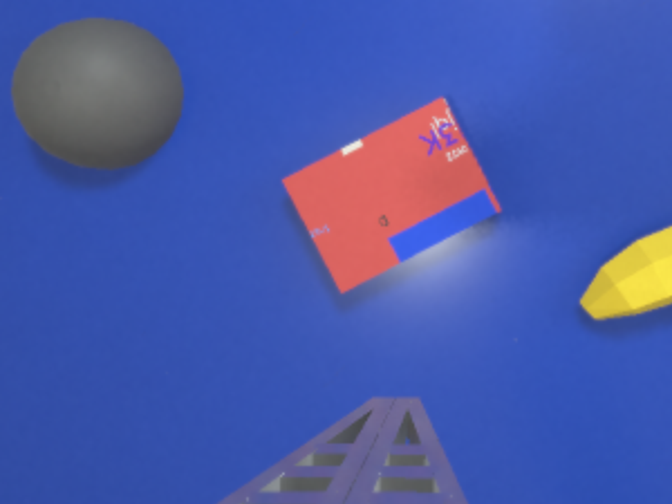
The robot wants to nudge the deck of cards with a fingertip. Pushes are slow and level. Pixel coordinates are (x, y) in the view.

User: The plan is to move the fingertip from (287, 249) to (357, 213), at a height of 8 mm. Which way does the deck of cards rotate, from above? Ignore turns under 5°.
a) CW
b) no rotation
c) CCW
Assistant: b
